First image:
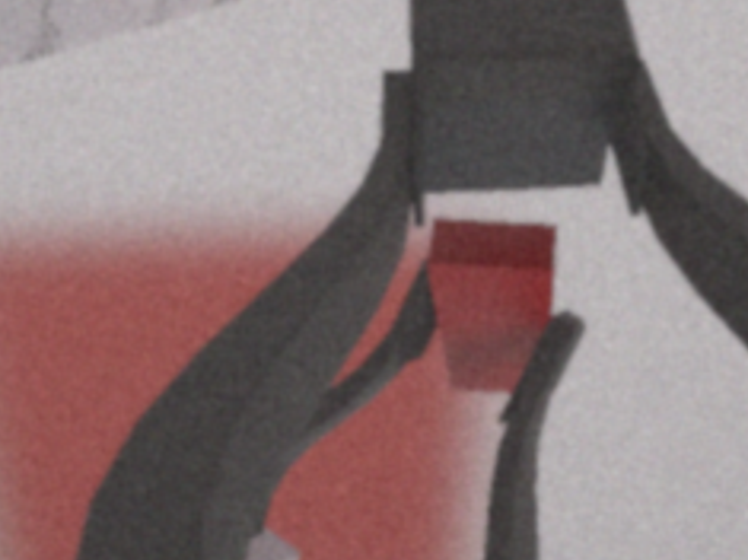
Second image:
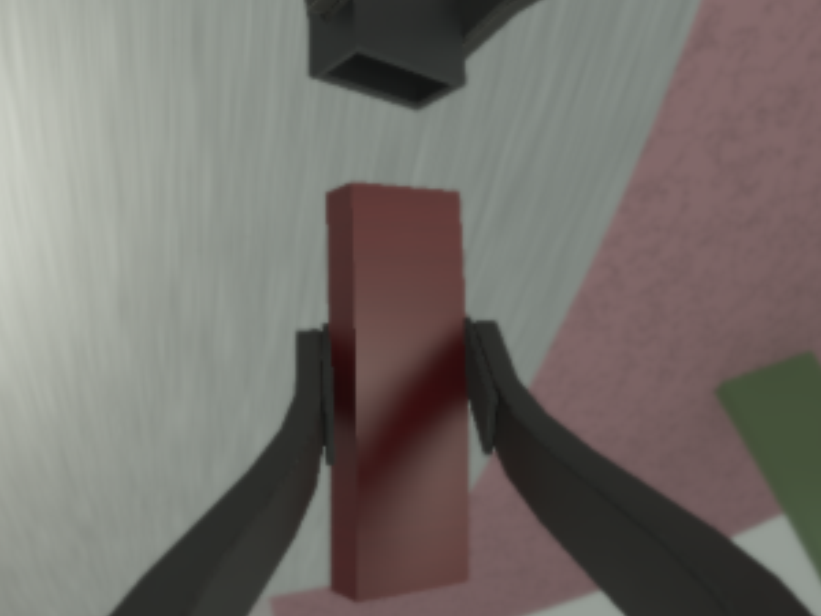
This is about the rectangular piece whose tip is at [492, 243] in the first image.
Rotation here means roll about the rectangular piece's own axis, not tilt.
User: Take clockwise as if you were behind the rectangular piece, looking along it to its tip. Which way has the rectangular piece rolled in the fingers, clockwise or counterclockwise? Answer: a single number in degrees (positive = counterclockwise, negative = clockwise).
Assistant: -26.8

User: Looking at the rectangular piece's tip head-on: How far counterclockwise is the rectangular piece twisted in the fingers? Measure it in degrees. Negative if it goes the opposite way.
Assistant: 26.8

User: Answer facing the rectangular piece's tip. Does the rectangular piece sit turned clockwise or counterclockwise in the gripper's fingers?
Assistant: counterclockwise

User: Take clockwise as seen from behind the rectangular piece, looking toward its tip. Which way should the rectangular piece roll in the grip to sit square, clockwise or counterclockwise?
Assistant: counterclockwise
